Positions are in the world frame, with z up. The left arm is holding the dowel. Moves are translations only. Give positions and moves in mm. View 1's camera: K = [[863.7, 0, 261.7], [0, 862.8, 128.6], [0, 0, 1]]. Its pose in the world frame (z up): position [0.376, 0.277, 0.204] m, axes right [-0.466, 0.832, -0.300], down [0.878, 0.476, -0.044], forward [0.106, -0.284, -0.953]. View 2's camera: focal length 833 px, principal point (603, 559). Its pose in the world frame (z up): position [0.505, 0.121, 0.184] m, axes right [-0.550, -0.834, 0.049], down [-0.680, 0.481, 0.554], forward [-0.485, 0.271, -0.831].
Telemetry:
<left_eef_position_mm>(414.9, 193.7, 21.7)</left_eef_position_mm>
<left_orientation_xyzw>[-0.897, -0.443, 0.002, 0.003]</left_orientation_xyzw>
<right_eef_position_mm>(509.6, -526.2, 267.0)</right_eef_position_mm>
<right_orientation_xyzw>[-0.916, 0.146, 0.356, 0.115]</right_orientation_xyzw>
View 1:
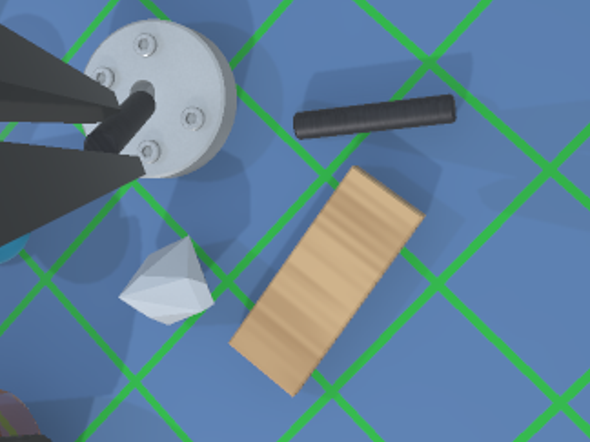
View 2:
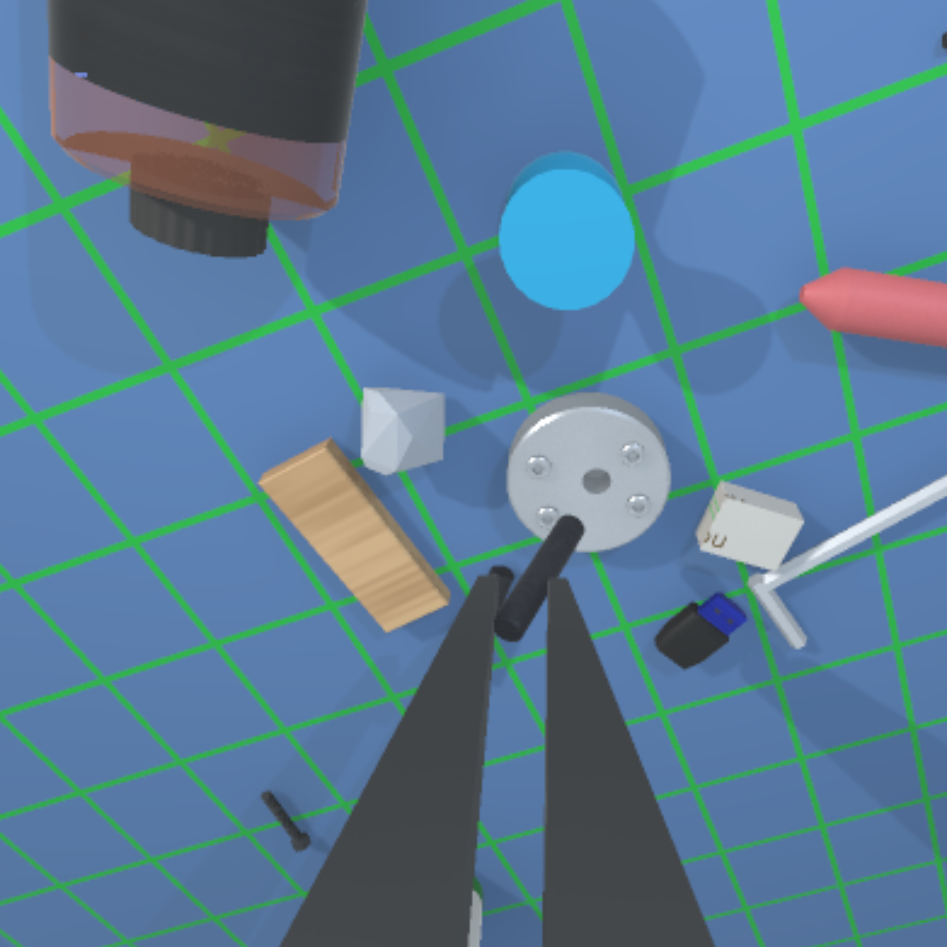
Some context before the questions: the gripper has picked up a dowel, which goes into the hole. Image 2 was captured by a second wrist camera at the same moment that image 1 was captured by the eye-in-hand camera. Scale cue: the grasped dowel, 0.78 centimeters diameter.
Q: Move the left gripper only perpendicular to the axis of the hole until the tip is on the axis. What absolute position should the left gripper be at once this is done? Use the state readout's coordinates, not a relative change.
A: (414.7, 185.1, 21.7)

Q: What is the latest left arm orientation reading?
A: [-0.897, -0.443, 0.002, 0.003]

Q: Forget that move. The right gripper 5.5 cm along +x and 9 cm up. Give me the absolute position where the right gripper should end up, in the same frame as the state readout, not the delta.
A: (564.6, -526.2, 357.0)
